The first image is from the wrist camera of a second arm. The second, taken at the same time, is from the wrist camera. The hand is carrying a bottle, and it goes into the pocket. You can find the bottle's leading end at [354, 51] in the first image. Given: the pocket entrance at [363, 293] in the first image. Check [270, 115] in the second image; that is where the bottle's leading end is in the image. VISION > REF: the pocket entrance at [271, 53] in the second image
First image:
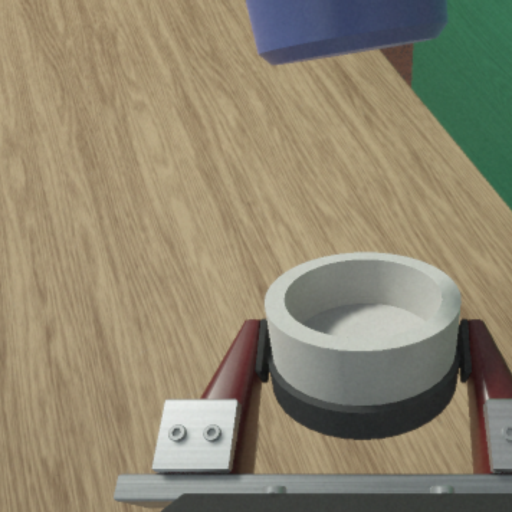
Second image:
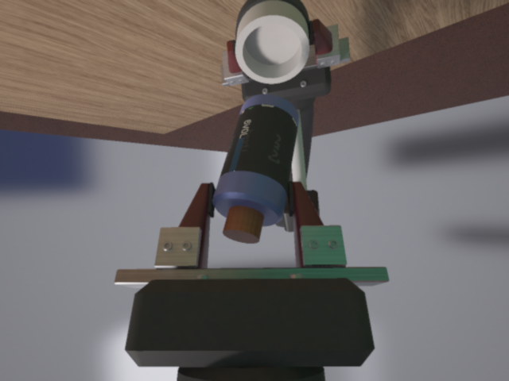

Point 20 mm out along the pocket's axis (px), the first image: [361, 219]
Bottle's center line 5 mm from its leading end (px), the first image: [349, 20]
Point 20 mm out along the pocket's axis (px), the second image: [271, 73]
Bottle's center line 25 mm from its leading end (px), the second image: [262, 147]
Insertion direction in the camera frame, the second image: [0.05, -0.89, 0.45]
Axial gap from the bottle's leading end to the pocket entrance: 53.6 mm
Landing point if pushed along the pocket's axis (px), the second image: [271, 57]
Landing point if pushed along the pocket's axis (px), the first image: [360, 298]
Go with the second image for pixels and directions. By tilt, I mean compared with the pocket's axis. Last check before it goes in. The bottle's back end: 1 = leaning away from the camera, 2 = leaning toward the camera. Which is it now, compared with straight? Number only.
2
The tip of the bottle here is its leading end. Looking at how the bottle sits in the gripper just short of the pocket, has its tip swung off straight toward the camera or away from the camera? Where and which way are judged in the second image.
Its tip has swung 2° away from the camera.
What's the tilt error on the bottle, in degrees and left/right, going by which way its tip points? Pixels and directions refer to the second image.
9° right
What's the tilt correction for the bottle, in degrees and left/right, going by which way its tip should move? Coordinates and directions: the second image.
9° left
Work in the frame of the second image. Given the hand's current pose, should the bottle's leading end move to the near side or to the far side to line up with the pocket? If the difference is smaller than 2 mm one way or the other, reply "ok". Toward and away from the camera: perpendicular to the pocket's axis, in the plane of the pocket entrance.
Near side
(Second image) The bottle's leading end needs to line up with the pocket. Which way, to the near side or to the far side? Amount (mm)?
Near side, 2.6 mm
